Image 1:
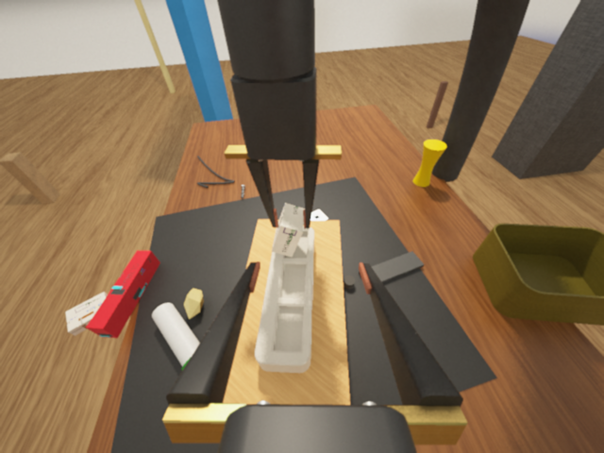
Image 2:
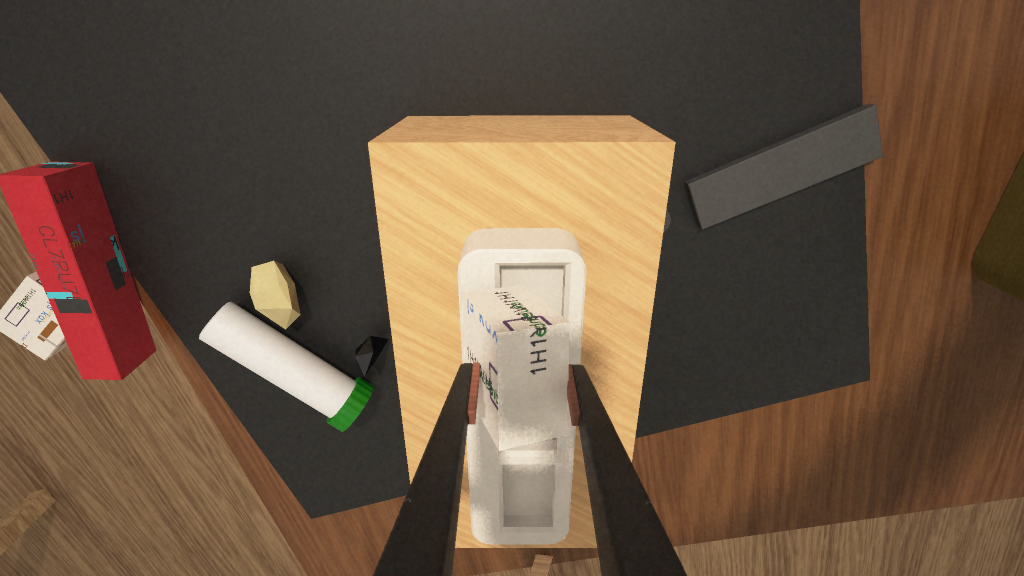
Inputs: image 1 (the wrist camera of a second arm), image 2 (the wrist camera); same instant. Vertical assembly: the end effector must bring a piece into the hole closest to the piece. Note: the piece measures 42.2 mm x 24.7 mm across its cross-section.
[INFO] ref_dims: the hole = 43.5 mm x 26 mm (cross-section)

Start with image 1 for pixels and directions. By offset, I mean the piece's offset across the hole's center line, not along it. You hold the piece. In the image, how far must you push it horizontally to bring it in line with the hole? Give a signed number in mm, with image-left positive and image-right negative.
-16.2 mm

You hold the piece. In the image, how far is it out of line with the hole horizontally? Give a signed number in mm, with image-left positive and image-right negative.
+16.2 mm

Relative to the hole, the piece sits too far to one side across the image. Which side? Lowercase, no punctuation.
left

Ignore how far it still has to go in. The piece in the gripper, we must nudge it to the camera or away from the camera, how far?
Away from the camera, 2.8 mm.

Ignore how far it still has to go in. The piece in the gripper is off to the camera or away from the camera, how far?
To the camera, 2.8 mm.

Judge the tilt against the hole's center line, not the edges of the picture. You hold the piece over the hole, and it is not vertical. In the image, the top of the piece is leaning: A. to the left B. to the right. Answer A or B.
B

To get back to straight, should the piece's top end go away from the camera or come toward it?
Toward

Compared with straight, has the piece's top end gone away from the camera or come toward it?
Away
